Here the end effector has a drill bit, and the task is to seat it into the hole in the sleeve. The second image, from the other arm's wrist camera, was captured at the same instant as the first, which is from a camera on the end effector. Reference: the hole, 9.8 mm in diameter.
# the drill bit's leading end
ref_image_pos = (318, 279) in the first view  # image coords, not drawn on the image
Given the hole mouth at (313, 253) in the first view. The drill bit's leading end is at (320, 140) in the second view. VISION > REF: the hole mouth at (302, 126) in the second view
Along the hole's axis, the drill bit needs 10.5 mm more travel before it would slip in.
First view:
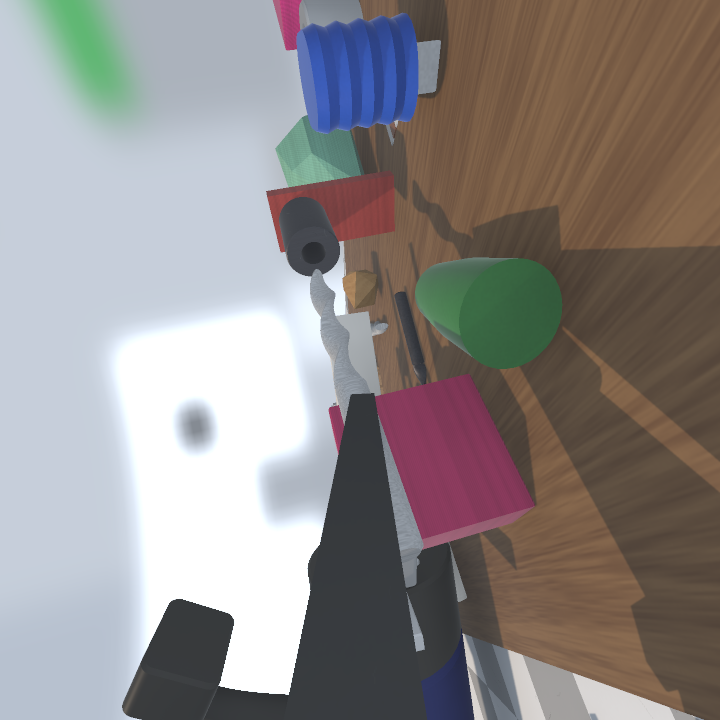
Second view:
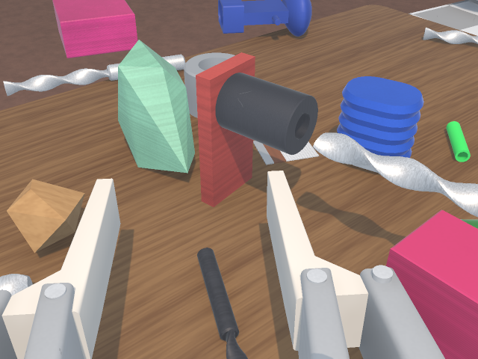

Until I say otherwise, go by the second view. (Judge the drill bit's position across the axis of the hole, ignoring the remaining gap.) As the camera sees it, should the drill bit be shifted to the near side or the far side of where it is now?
the far side
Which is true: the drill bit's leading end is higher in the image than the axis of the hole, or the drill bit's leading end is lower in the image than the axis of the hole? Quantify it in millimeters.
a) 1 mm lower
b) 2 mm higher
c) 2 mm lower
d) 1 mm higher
c
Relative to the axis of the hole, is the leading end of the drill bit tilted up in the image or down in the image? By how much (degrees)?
0°
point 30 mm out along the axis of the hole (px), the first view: (327, 294)
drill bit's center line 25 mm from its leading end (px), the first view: (329, 317)
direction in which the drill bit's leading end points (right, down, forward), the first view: [-0.24, -0.66, 0.71]
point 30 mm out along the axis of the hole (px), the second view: (381, 155)
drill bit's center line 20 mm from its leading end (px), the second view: (375, 161)
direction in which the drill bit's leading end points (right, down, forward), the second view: [-0.79, -0.37, 0.49]
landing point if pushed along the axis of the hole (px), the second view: (293, 130)
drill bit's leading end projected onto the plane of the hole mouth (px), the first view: (314, 265)
